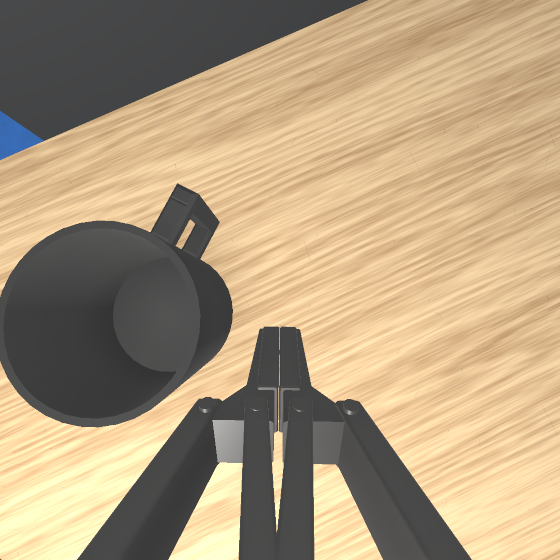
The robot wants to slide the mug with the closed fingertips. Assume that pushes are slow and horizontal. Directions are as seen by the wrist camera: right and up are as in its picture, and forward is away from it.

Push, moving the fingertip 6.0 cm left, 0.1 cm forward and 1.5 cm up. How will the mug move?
It slides along with almost no turn.
